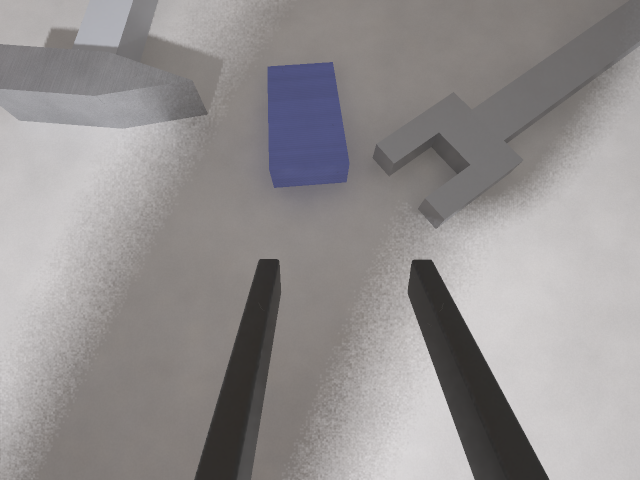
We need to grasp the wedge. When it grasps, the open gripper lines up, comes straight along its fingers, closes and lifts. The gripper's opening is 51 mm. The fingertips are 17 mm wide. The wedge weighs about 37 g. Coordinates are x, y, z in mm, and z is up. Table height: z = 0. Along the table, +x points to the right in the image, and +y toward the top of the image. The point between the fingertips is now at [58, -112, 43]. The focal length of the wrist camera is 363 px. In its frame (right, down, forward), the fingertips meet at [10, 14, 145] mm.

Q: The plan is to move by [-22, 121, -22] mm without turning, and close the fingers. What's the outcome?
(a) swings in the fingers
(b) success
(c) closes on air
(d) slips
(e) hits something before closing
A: c

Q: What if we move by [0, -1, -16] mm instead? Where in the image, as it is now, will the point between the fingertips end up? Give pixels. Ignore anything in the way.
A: [342, 285]

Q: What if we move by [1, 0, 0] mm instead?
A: [347, 275]
